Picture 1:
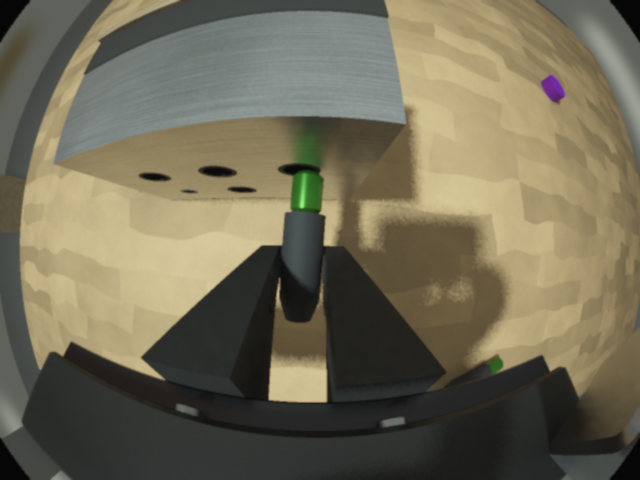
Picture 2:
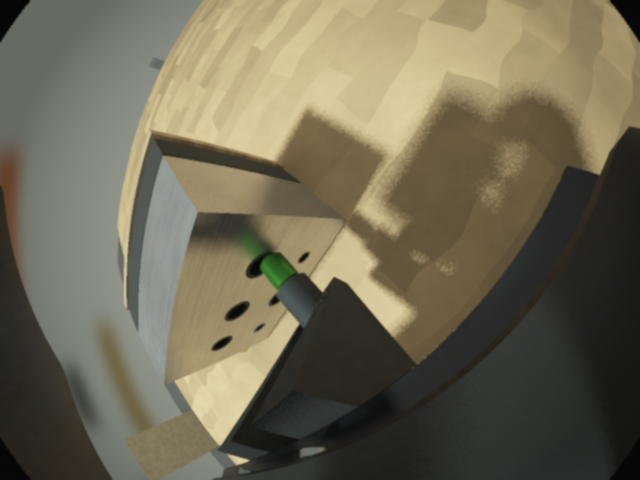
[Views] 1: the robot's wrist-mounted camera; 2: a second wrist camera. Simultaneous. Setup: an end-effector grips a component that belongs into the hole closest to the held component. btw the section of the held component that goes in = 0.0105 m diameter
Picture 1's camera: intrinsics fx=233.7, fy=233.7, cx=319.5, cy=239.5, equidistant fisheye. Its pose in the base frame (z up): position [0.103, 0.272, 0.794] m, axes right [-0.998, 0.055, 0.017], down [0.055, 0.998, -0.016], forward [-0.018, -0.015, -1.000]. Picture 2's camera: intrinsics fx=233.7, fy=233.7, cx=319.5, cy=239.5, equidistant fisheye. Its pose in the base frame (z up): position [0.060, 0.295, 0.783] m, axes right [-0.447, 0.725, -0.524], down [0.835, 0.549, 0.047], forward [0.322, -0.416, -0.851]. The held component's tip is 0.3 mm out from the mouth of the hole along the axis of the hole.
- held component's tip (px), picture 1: (308, 173)
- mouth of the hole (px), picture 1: (299, 170)
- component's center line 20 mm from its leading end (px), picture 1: (303, 233)
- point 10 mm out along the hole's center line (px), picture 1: (297, 200)
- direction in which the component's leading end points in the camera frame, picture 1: [0.07, -1.00, 0.02]
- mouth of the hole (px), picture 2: (260, 265)
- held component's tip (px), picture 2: (269, 259)
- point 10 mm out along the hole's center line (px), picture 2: (276, 283)
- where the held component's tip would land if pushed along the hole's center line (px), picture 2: (268, 258)
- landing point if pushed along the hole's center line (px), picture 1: (308, 172)

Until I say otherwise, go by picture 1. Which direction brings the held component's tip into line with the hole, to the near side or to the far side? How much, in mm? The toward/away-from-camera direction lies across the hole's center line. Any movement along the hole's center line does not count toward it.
2.5 mm to the near side

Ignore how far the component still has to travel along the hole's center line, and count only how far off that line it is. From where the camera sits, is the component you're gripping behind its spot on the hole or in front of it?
Behind

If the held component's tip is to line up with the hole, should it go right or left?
left

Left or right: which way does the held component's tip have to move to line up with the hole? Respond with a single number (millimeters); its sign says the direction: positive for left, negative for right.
3.2

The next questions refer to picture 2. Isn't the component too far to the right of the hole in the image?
Yes

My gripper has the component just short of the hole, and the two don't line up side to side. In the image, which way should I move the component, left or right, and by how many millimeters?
Left, 4.0 mm
